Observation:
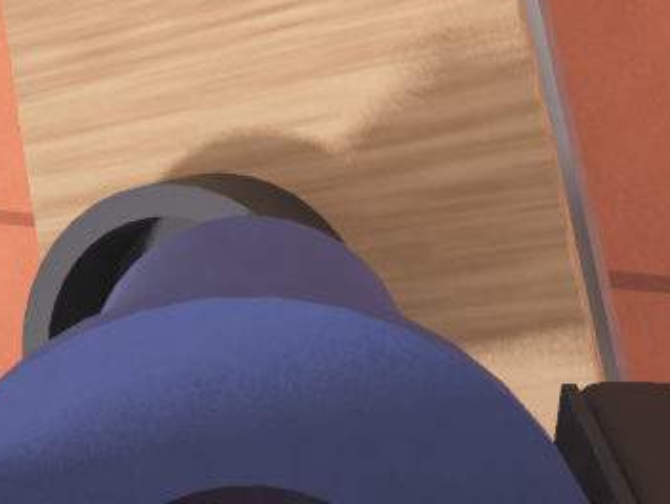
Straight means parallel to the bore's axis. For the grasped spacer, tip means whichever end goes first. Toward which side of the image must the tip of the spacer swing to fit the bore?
Right

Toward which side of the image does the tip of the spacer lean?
Left

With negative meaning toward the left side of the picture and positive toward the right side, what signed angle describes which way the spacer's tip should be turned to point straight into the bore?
+21°

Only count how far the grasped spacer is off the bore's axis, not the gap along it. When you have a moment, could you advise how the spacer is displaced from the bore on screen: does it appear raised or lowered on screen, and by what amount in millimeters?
Raised, 3.7 mm

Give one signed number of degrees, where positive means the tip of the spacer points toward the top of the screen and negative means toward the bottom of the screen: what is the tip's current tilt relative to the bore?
7

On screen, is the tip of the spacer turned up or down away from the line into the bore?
up

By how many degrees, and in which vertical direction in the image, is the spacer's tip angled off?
7° up

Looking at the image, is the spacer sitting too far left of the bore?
No

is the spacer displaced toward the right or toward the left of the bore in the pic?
toward the right

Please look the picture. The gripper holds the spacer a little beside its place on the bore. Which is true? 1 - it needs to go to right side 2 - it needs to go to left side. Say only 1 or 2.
2
